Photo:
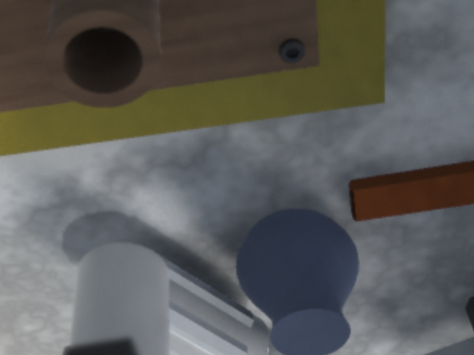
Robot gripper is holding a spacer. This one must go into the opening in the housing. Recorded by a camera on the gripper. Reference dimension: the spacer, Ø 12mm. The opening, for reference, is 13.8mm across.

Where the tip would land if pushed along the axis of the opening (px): [125, 68]
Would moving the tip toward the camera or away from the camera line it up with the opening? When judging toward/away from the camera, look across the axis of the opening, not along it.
Toward
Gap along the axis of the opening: 47 mm
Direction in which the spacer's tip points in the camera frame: [0.03, -0.63, 0.77]
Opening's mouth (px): [102, 61]
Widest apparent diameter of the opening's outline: 80 px
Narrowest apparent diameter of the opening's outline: 66 px
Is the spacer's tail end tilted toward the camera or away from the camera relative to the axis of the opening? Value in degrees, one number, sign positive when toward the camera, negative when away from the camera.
1
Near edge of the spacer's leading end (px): [124, 242]
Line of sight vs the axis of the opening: 34°
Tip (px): [122, 274]
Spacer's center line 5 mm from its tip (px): [121, 304]
